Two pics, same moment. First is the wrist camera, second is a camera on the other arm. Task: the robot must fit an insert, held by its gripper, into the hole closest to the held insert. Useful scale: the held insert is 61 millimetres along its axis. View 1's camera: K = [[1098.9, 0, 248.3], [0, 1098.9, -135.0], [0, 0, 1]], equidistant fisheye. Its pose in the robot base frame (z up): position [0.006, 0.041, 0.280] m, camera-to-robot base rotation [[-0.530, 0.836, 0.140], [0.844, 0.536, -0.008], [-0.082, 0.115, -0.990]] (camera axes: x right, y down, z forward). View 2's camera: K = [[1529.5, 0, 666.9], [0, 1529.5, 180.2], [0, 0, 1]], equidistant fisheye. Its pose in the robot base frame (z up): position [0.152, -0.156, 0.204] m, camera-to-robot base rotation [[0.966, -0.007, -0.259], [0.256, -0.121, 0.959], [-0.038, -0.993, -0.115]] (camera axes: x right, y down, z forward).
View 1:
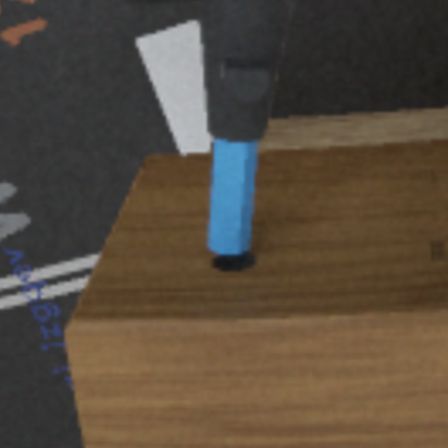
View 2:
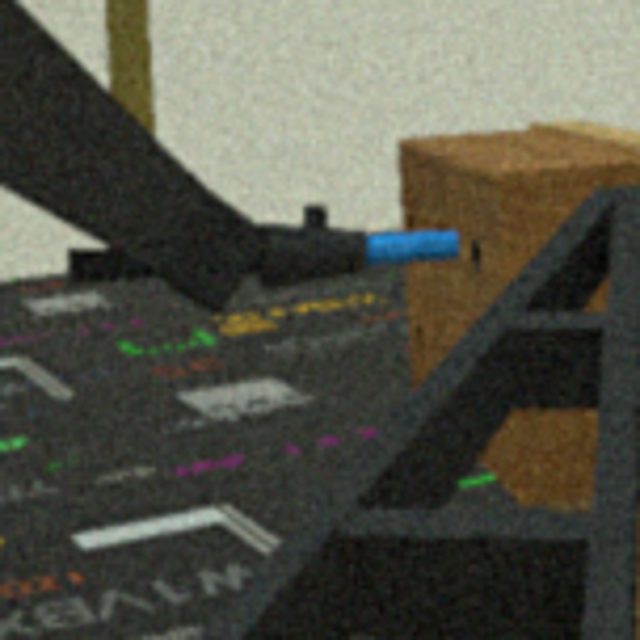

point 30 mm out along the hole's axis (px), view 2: [287, 273]
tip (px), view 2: [457, 244]
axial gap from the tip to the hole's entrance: 3.0 mm
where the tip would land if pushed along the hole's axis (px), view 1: [231, 269]
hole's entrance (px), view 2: [476, 255]
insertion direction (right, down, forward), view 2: [0.93, -0.08, 0.37]
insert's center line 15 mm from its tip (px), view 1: [237, 123]
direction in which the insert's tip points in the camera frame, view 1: [-0.07, 0.99, 0.13]
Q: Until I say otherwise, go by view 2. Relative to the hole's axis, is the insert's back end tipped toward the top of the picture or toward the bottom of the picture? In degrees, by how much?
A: 2° up
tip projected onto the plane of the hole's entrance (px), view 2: [475, 243]
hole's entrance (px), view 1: [234, 261]
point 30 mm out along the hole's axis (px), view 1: [210, 11]
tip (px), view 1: [228, 246]
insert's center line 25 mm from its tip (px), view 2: [297, 254]
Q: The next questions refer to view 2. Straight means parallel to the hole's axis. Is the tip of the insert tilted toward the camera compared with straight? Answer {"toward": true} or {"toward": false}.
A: {"toward": true}
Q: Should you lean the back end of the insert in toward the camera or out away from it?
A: toward
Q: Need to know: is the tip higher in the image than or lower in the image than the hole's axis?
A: higher
